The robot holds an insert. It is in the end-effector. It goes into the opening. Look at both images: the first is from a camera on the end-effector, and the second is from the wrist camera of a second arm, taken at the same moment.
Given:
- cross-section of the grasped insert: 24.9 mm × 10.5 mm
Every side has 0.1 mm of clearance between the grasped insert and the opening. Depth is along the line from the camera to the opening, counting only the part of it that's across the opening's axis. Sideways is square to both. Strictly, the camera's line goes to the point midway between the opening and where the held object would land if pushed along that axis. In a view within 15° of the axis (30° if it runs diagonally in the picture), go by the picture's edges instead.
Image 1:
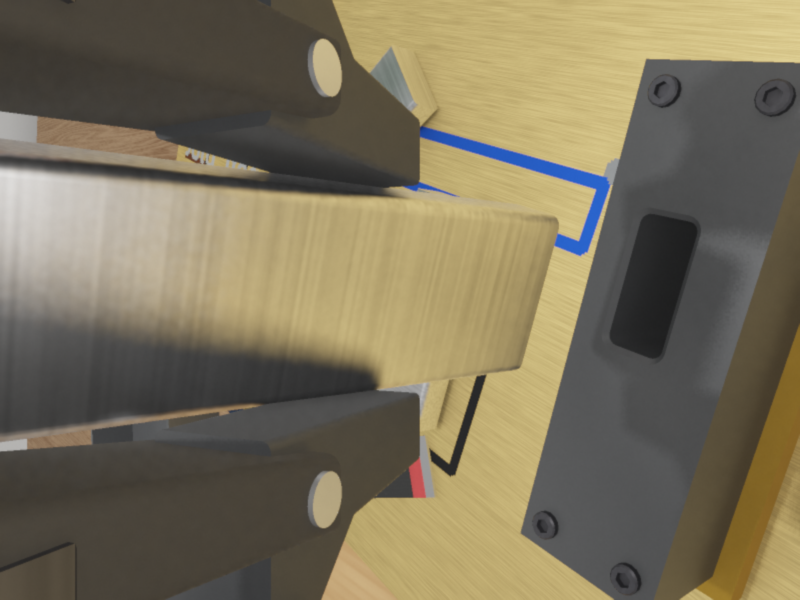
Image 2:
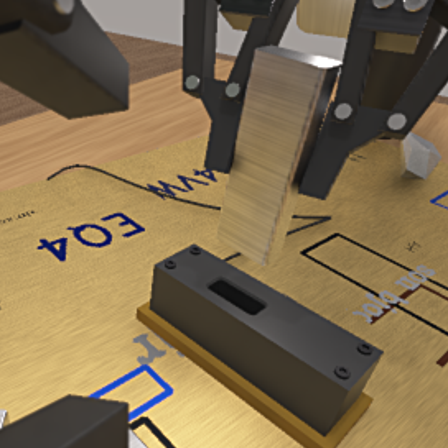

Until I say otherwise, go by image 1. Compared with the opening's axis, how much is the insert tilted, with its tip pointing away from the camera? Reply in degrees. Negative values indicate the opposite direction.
-1
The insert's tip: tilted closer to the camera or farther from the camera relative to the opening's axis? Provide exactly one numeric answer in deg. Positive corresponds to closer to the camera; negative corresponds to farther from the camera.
1
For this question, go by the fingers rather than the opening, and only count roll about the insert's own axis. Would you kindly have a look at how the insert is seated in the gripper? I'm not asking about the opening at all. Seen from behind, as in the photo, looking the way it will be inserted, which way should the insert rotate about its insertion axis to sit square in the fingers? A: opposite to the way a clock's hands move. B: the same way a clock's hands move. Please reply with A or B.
A
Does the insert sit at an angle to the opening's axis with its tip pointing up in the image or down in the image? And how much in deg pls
Up, 1°
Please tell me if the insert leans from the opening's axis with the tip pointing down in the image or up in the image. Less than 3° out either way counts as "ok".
ok
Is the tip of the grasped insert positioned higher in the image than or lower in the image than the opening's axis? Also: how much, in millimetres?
Lower, 0.8 mm
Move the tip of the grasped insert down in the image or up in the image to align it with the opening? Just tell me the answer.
Up
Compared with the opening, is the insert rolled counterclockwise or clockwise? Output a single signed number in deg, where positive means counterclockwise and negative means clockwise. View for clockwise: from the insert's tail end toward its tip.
-2
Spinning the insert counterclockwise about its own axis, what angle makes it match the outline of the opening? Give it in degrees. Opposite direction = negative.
2
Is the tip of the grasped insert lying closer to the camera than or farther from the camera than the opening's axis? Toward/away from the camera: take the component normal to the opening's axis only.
Farther
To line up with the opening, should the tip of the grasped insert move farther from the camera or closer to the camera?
Closer
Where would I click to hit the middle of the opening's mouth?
(648, 286)
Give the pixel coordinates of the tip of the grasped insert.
(513, 287)
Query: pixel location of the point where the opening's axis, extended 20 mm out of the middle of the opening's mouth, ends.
(587, 284)
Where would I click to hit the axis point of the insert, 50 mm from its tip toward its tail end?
(210, 289)
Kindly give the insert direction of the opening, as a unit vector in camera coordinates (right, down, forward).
[0.74, 0.00, 0.67]
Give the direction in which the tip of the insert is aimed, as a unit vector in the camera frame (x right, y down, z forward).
[0.75, -0.02, 0.66]
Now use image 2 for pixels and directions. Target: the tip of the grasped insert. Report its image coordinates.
(246, 246)
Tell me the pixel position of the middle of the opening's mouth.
(236, 295)
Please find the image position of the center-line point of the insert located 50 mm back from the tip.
(278, 123)
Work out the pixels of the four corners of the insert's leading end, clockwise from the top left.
(213, 236), (230, 228), (280, 257), (264, 267)
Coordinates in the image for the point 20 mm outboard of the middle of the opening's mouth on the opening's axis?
(245, 258)
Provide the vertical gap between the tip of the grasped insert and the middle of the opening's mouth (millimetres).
30.0 mm
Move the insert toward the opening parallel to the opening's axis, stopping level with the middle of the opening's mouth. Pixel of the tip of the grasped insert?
(232, 303)
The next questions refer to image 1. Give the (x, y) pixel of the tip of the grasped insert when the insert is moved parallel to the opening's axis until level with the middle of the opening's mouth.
(613, 289)
